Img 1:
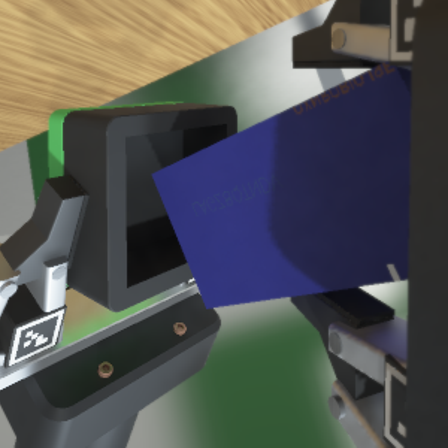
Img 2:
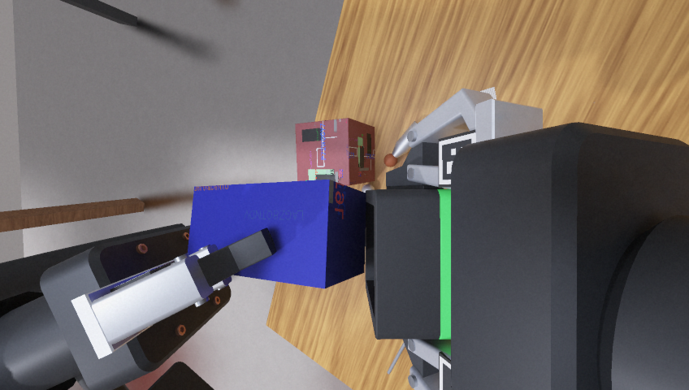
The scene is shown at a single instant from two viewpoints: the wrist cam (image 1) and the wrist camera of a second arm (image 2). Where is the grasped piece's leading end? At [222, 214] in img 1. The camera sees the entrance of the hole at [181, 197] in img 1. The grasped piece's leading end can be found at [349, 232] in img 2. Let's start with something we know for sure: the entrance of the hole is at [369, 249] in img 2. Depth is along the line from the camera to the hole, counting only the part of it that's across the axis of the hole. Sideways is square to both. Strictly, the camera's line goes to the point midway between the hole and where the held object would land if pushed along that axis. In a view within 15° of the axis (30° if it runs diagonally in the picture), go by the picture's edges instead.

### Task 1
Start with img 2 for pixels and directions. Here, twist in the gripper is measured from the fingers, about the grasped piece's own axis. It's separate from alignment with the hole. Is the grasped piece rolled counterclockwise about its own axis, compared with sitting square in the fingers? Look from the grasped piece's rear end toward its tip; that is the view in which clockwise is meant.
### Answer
yes
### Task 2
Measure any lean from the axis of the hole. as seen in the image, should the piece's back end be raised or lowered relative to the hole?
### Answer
it should be lowered.
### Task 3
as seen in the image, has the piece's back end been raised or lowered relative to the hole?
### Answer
it's been raised.
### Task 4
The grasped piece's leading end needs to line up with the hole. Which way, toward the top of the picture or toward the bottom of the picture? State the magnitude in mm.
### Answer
down, 8 mm
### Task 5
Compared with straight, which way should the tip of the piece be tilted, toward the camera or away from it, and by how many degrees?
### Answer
Away from the camera, 24°
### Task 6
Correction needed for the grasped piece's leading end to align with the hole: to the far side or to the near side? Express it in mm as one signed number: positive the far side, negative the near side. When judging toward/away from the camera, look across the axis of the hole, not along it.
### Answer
+7
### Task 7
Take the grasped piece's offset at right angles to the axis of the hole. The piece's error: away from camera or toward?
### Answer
Toward the camera.
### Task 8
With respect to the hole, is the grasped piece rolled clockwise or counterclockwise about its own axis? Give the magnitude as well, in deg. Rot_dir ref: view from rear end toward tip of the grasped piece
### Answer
counterclockwise, 8 deg
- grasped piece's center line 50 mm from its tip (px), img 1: [351, 172]
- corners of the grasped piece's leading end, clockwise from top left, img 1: [151, 174], [235, 140], [283, 248], [206, 309]
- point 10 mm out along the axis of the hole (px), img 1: [204, 203]
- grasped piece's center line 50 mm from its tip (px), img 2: [264, 228]
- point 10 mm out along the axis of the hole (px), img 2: [348, 249]
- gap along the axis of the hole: 10 mm
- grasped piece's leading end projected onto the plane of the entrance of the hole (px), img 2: [370, 232]
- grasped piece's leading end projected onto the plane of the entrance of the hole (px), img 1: [201, 208]
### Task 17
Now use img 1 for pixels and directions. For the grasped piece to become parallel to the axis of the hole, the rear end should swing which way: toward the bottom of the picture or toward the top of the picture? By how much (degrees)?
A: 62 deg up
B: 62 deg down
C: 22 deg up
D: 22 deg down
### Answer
D
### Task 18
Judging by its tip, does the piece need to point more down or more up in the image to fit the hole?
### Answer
up
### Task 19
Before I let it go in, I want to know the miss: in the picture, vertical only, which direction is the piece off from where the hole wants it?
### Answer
Down
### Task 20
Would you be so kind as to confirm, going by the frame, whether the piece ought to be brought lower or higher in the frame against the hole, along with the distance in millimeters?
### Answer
Higher, 2 mm
